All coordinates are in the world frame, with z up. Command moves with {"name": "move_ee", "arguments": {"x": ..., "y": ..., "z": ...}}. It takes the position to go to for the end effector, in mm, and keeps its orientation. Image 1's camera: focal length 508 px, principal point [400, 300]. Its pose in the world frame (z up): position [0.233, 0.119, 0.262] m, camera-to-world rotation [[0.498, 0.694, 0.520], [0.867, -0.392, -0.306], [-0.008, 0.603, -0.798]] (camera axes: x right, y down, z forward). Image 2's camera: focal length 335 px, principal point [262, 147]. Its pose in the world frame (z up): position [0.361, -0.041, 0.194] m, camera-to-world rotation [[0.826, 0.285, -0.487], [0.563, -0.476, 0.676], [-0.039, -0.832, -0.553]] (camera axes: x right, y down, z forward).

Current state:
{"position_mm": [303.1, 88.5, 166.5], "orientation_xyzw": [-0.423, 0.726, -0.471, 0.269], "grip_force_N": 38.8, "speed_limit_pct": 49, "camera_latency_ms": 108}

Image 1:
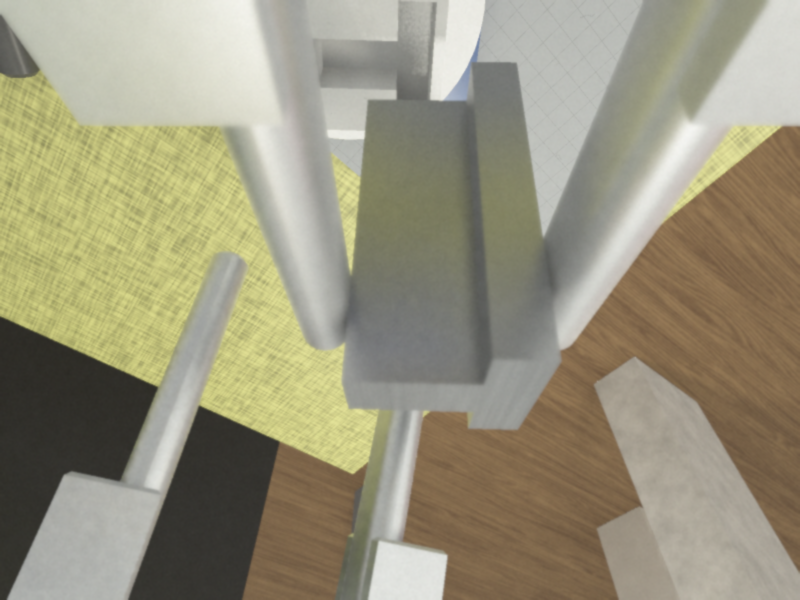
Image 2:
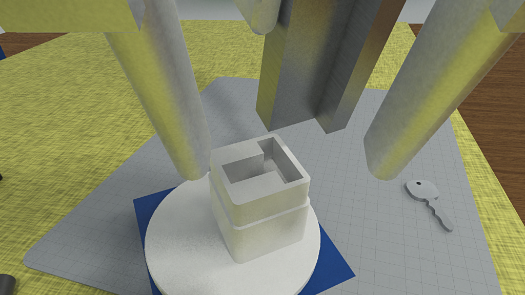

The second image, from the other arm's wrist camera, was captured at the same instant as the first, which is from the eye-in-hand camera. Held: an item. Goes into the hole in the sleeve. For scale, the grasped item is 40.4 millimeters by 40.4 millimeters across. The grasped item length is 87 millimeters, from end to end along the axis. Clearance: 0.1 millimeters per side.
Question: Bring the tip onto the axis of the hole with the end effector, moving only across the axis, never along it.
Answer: {"name": "move_ee", "arguments": {"x": 290.2, "y": 72.3, "z": 166.9}}
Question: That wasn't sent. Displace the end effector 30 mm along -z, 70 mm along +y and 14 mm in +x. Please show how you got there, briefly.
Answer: Now at [303.1, 88.5, 166.5]
Move by [14.0, 70.0, -30.0]
x: 303.1 + 14.0 = 317.1
y: 88.5 + 70.0 = 158.5
z: 166.5 - 30.0 = 136.5
Answer: {"name": "move_ee", "arguments": {"x": 317.1, "y": 158.5, "z": 136.5}}
